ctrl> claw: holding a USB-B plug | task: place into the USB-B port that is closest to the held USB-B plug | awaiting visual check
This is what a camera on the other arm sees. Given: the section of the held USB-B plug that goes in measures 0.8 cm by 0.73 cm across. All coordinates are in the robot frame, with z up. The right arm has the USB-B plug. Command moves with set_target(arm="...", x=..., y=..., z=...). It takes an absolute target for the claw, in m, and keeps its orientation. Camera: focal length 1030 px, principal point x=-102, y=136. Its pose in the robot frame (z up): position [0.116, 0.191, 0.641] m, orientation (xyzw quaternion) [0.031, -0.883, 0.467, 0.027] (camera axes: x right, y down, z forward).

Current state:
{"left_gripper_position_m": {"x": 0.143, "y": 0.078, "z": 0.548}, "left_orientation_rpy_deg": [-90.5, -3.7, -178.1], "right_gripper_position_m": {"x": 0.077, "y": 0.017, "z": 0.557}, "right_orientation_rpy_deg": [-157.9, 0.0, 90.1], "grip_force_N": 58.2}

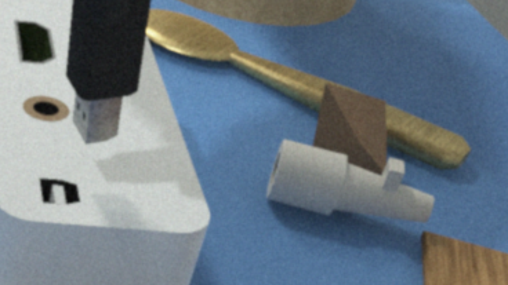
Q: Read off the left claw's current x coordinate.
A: 0.143
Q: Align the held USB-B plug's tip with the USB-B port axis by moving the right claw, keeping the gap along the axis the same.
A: set_target(arm="right", x=0.083, y=0.023, z=0.557)
